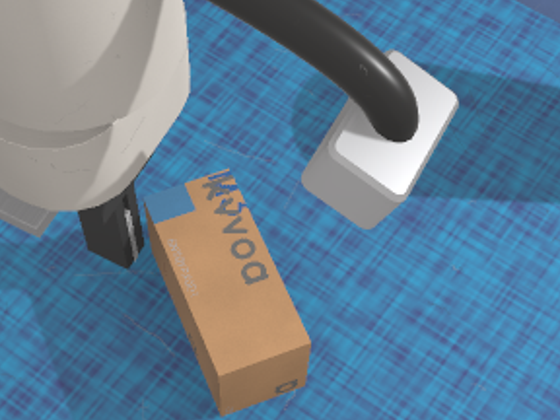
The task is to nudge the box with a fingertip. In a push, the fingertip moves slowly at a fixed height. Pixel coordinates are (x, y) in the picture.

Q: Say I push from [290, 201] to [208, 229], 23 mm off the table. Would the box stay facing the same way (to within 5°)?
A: No
